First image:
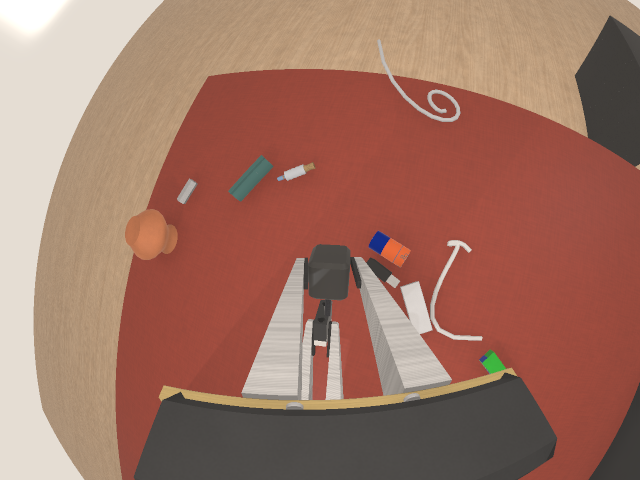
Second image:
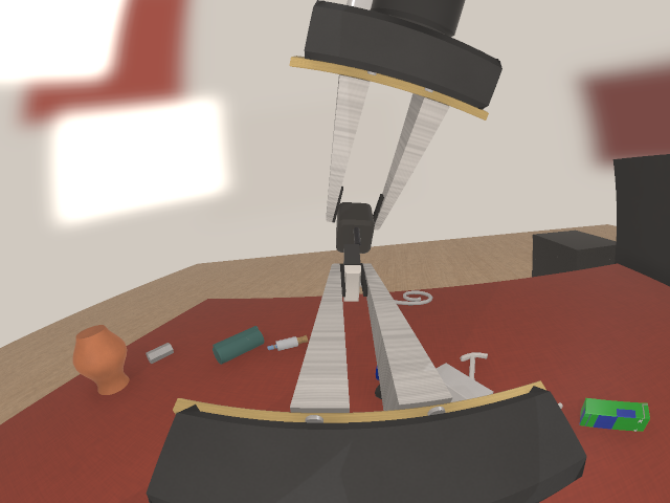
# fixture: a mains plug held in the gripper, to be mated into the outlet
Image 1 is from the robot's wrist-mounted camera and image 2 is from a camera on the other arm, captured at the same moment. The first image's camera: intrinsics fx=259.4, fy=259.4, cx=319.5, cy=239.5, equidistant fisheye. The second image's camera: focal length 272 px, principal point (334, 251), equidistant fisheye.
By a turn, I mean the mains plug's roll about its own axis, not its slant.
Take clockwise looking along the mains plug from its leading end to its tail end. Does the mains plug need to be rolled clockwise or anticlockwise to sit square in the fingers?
Clockwise

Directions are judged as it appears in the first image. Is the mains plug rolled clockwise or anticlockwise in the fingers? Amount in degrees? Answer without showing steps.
Clockwise, 9°

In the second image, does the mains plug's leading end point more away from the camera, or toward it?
Toward
